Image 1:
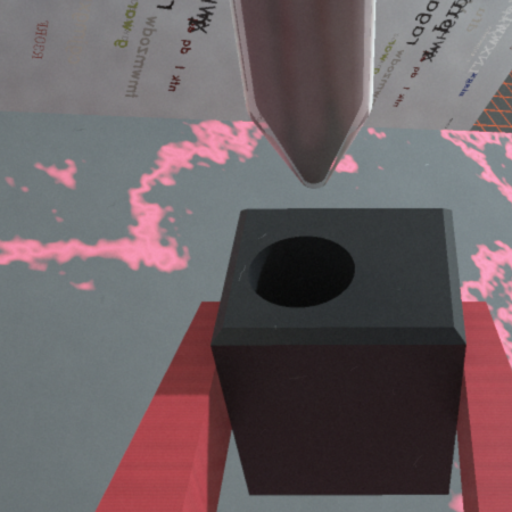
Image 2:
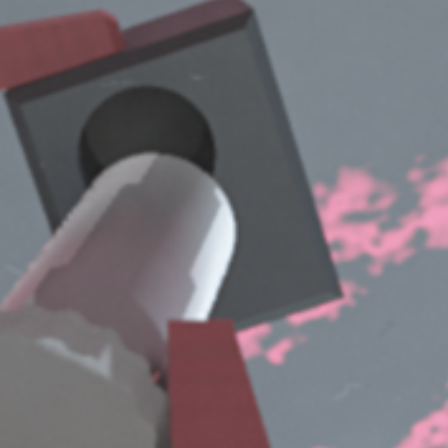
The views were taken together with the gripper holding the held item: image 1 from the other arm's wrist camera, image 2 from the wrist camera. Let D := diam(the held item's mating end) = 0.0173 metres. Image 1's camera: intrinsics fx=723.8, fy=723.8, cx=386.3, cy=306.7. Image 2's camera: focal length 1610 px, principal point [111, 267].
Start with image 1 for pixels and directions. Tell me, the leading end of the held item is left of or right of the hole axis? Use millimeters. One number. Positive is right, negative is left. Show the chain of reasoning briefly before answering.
Leading end at [314, 178], hole at [301, 270]
Gap along the axis ≈ 16.7 mm
Pushed straight in, it lands at [321, 259]
Its miss has a component of 20.3 px right
Scale that way ≈ 5.93 px/mm
Offset = 20.3 / 5.93 = 3.4 mm
Answer: 3.4
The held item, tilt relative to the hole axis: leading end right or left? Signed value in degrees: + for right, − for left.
-1
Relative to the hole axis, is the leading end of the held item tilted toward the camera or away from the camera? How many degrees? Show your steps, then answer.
If it were straight, the held item would be seen about 55° from end-on
It's seen about 43° from end-on
Its tail end leans 55 - 43 = 12° toward the camera, so its leading end points away from the camera
Answer: Away, 12 deg
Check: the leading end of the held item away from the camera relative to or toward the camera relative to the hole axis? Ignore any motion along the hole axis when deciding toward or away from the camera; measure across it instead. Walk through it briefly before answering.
Leading end at [314, 178], hole at [301, 270]
Gap along the axis ≈ 16.7 mm
Pushed straight in, it lands at [321, 259]
Its miss has a component of 8.8 px away from the camera
Scale that way ≈ 3.93 px/mm
Offset = 8.8 / 3.93 = 2.2 mm
Answer: Away
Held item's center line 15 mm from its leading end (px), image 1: [309, 102]
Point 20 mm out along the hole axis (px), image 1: [290, 170]
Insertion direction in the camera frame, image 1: [0.00, 0.70, 0.71]
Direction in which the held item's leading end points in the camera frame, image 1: [-0.04, 0.55, 0.84]
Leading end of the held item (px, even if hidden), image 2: [177, 193]
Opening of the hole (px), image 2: [146, 155]
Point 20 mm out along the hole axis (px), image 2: [148, 180]
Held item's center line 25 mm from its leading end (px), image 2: [141, 257]
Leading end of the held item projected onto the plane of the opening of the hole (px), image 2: [173, 171]
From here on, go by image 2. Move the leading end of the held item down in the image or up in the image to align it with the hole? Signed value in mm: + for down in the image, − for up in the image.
-2.1
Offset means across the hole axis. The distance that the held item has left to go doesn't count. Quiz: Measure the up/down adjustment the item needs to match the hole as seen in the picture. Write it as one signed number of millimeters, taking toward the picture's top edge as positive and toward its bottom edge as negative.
+2.1 mm
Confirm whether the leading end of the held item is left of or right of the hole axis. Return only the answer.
Right
